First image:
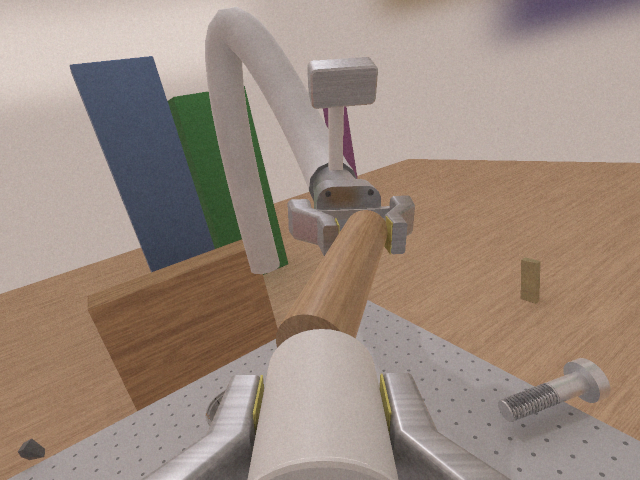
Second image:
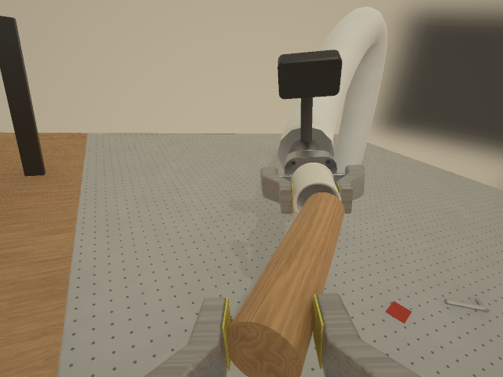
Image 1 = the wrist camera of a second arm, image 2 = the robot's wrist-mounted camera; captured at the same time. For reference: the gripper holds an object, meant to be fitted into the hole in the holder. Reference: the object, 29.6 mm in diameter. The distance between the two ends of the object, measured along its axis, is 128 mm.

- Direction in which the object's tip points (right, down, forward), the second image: [0.39, -0.35, 0.85]
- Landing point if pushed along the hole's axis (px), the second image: [321, 203]
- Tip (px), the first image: [311, 347]
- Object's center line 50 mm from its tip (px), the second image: [308, 245]
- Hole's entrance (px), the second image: [317, 203]
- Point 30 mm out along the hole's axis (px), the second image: [321, 221]
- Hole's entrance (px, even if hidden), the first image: [321, 372]
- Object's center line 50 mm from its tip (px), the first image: [341, 284]
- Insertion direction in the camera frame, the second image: [0.12, -0.37, 0.92]
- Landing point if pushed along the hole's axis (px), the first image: [311, 372]
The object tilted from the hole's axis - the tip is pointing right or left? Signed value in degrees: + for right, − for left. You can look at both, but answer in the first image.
-16
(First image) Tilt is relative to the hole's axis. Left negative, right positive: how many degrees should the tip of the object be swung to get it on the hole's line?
16°
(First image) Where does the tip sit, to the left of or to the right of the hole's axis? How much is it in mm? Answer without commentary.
Left, 3.6 mm
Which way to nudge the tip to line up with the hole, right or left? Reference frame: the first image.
Right
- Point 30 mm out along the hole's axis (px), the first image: [321, 322]
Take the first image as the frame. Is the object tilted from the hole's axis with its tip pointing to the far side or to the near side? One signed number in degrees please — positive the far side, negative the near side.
1
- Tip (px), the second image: [323, 210]
